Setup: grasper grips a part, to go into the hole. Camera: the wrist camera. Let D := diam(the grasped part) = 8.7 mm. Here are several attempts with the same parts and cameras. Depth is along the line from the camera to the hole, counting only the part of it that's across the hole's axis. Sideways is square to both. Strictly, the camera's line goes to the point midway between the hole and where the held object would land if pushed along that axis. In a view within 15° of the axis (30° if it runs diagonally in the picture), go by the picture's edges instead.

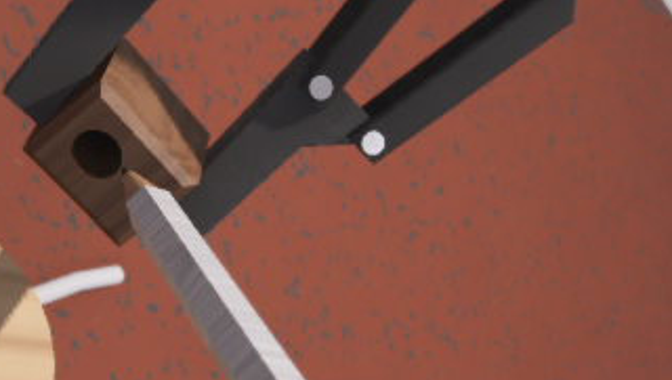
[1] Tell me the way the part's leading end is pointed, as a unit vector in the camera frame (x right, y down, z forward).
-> [-0.40, -0.55, 0.74]

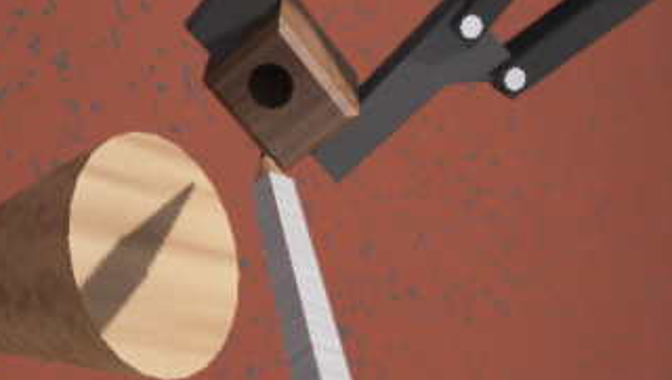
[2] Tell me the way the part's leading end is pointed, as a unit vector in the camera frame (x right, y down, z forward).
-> [-0.18, -0.59, 0.79]

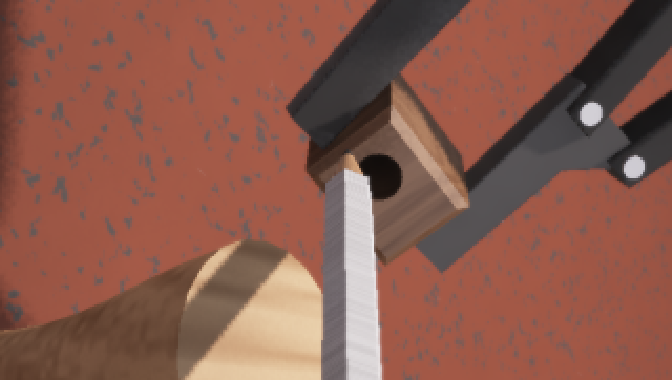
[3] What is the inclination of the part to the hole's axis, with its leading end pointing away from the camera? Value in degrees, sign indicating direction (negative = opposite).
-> 0
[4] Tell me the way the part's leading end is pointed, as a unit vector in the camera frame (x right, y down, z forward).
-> [-0.04, -0.60, 0.80]

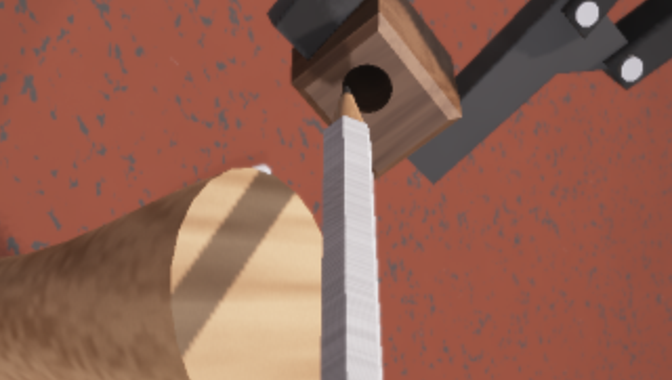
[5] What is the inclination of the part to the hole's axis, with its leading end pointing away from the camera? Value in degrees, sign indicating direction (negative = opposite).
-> 0
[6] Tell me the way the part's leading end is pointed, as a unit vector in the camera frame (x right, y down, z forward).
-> [-0.04, -0.69, 0.72]

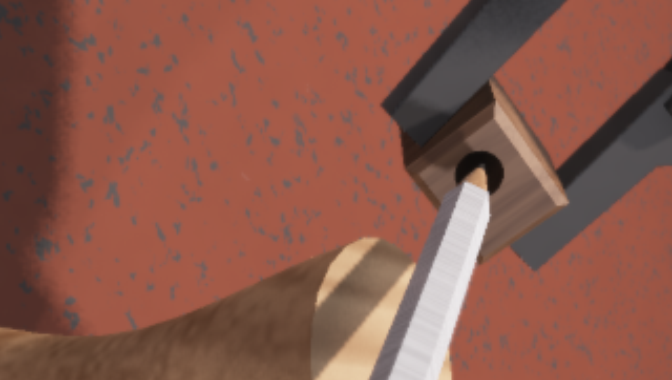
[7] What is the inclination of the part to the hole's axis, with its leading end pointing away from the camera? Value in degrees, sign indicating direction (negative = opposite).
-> 5
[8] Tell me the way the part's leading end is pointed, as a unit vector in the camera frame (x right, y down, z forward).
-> [0.19, -0.57, 0.80]
